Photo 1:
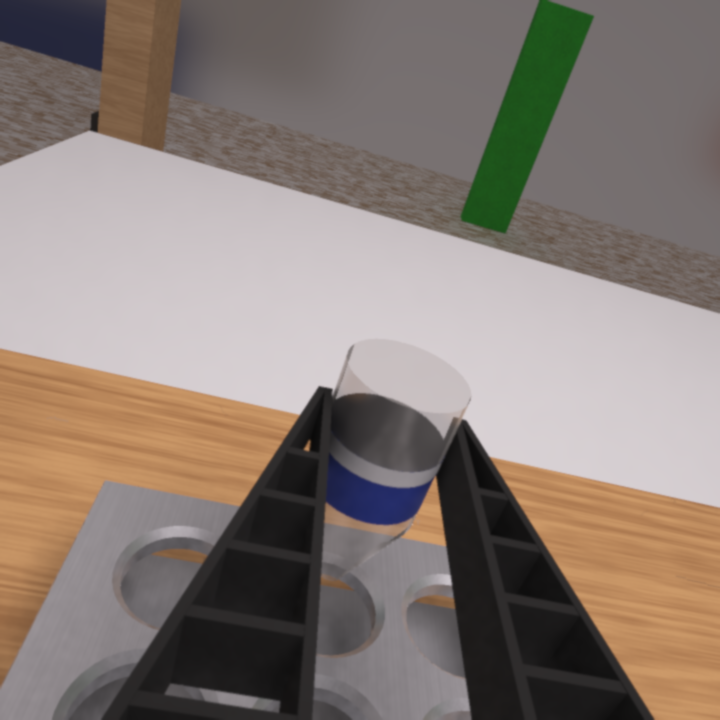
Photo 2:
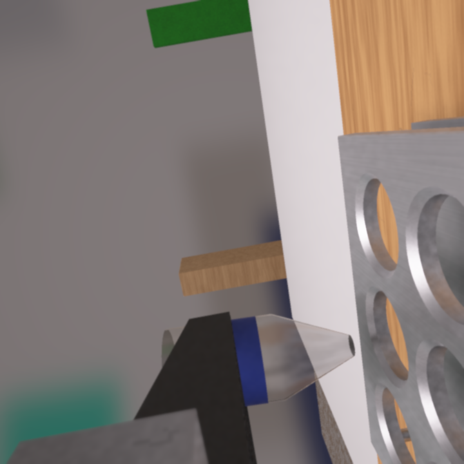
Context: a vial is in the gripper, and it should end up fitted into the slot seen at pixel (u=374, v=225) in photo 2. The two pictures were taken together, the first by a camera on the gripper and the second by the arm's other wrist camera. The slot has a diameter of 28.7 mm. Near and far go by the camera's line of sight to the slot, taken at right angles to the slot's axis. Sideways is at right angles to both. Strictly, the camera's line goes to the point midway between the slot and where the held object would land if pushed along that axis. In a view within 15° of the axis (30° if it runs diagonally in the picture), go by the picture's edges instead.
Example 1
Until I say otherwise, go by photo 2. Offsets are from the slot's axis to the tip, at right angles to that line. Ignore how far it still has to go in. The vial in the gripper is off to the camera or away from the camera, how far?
Away from the camera, 15.9 mm.
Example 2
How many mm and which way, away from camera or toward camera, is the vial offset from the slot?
15.9 mm away from the camera.
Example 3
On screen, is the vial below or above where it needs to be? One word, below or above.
below
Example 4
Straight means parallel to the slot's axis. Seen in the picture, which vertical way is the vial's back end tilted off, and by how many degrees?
Up, 2°
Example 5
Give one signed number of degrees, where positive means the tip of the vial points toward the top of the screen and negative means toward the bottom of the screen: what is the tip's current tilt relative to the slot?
-2
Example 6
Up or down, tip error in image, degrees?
Down 2°
